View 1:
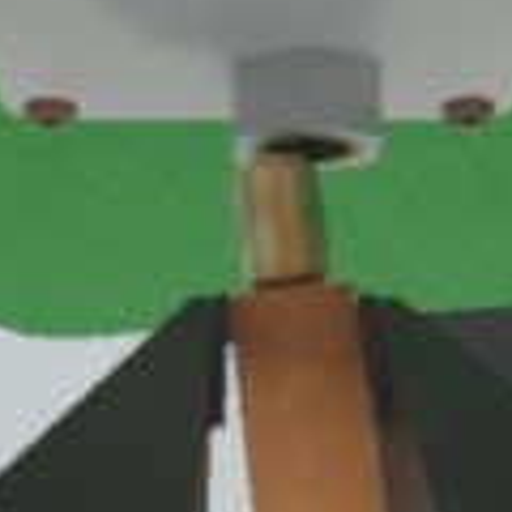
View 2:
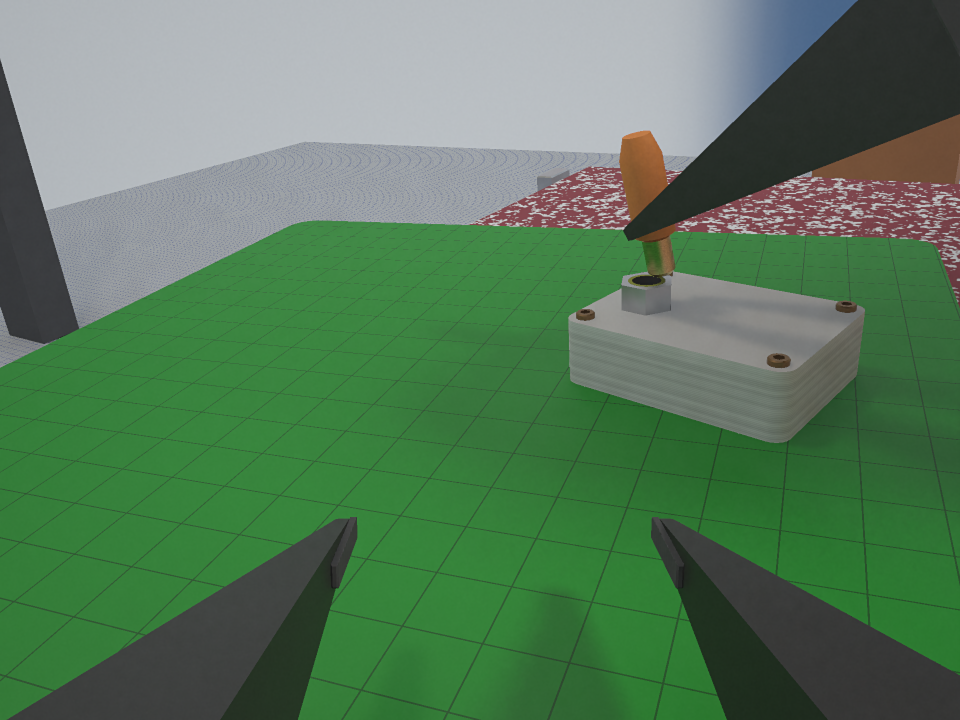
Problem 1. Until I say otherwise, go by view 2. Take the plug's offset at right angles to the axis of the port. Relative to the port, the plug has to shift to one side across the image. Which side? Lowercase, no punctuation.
left
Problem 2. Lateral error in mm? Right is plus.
5 mm
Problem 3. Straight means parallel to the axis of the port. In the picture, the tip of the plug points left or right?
right
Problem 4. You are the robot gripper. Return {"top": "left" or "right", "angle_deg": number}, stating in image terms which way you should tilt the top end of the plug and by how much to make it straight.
{"top": "right", "angle_deg": 11}
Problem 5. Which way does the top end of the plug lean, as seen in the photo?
Left
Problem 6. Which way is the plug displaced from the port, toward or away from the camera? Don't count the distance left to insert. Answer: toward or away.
away
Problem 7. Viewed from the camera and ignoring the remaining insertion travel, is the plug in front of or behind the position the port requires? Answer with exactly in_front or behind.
behind
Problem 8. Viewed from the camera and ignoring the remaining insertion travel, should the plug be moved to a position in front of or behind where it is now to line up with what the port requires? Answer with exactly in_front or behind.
in_front
